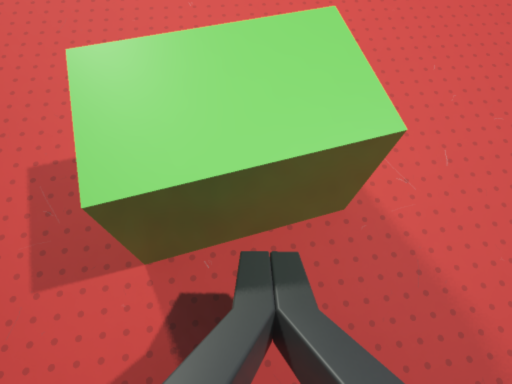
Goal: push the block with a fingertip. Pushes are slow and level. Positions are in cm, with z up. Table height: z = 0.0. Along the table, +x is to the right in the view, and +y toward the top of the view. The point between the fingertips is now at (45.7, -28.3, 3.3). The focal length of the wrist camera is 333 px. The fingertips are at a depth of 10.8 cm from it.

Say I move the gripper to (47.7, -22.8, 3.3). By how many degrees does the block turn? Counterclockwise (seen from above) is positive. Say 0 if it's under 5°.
31

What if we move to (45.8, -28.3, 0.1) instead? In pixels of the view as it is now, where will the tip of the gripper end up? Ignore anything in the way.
(263, 284)

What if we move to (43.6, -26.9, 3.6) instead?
(204, 222)

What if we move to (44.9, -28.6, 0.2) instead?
(242, 290)

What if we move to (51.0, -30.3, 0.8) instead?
(403, 335)

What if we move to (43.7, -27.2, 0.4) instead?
(215, 254)

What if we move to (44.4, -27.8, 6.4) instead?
(227, 219)
